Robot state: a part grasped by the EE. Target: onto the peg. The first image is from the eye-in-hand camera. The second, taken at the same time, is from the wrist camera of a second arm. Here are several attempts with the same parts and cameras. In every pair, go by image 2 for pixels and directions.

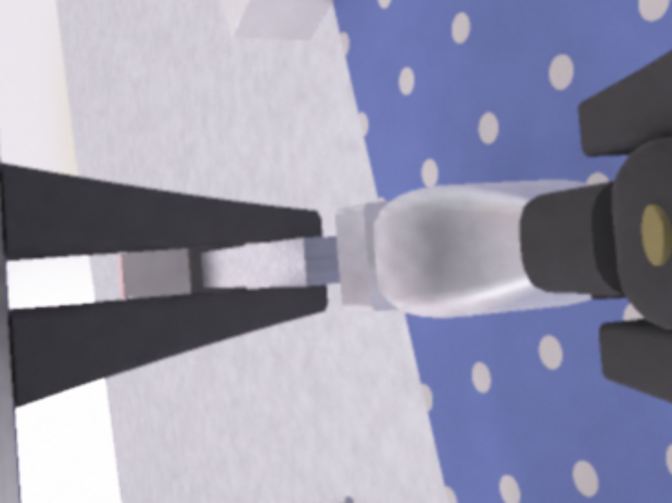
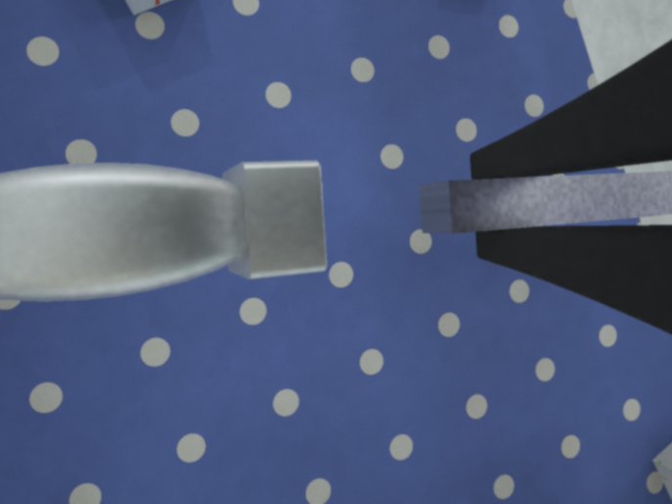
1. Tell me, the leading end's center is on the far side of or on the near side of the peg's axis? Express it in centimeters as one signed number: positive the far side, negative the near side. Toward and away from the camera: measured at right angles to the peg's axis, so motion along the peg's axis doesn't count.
0.00
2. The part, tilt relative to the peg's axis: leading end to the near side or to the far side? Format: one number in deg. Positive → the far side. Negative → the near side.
0
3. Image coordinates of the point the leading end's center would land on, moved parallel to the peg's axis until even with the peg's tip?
[434, 208]

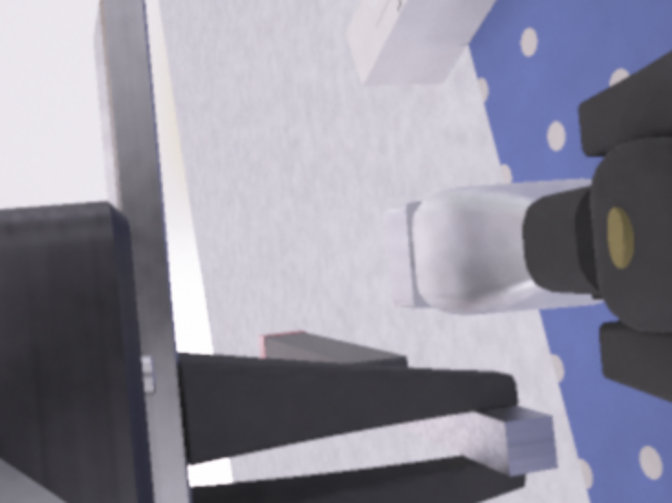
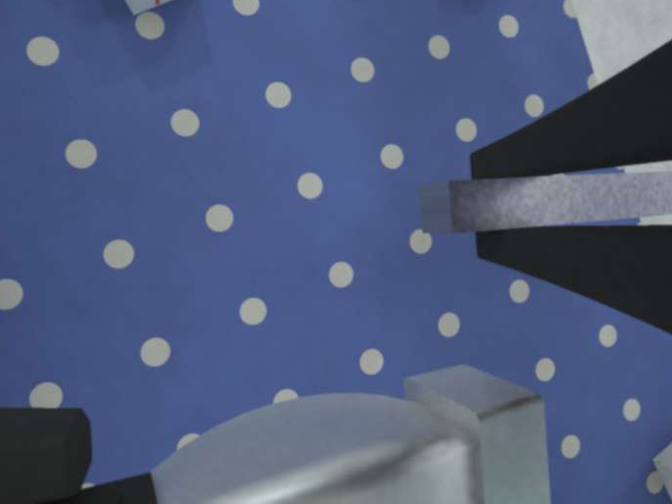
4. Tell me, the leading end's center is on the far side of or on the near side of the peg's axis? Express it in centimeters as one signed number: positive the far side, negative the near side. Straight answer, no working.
-0.43
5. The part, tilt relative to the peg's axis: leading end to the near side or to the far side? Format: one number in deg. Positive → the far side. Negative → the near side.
3
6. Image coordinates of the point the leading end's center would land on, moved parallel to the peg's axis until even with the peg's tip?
[506, 430]

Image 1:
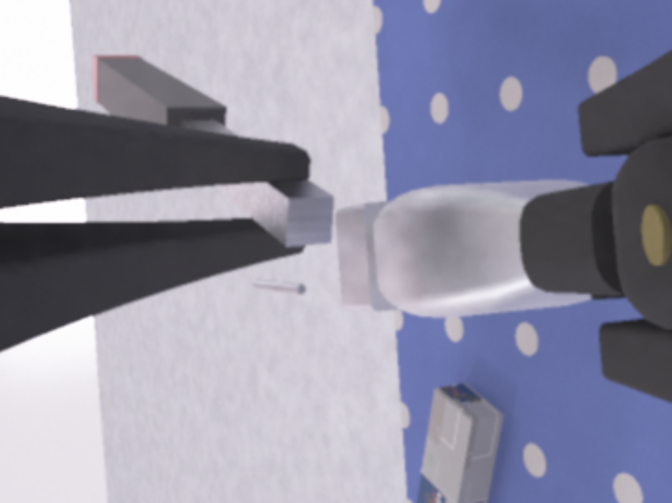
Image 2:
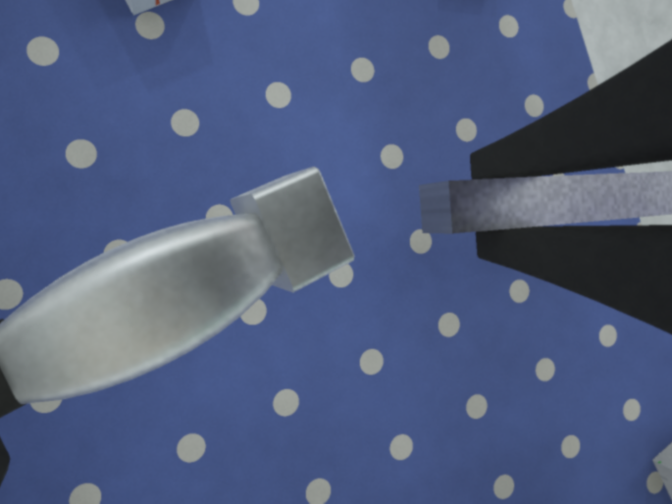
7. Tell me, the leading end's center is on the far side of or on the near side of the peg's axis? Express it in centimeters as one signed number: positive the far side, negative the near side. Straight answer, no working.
0.37
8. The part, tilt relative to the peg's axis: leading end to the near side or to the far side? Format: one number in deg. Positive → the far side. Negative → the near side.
1
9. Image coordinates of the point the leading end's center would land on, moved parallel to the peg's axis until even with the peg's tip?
[420, 208]

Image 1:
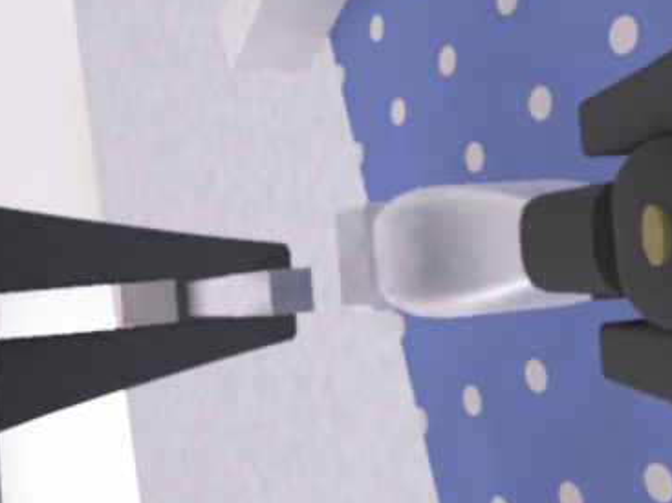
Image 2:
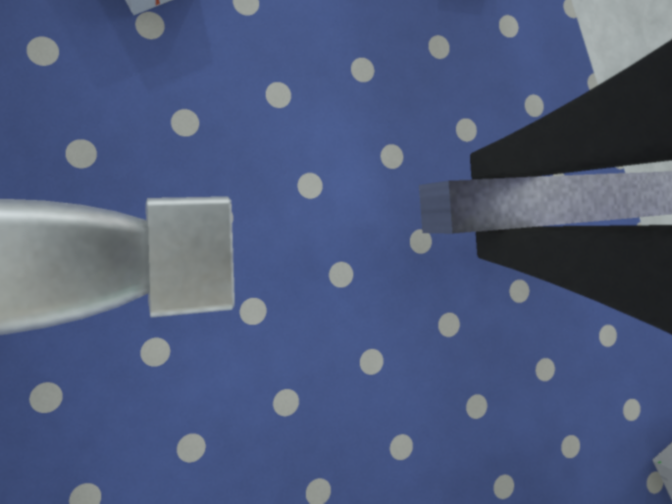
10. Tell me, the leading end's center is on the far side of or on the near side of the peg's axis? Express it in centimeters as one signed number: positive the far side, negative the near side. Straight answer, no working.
0.31
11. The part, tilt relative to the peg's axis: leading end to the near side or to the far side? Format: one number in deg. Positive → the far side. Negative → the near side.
-1
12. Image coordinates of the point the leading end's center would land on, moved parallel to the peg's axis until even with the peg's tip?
[424, 233]

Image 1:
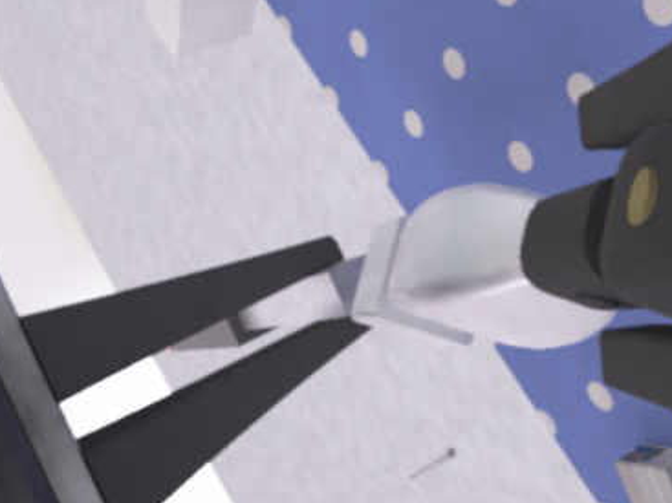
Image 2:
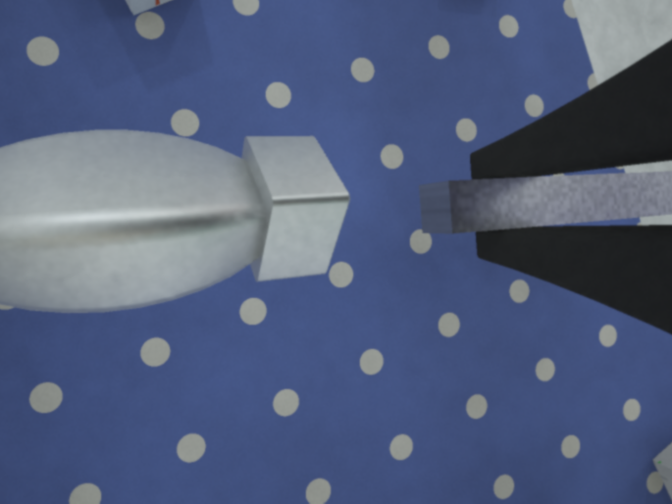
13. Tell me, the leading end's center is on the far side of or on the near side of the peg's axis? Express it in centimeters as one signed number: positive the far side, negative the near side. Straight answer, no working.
-0.08
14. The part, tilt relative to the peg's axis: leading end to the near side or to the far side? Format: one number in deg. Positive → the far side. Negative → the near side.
1
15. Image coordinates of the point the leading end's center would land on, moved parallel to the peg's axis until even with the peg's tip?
[437, 197]
